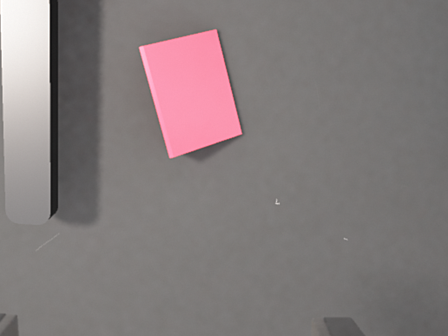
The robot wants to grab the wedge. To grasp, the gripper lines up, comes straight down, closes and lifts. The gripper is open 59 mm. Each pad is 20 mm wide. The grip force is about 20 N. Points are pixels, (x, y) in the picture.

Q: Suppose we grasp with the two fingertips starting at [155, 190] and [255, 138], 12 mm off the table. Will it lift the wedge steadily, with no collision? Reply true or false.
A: false
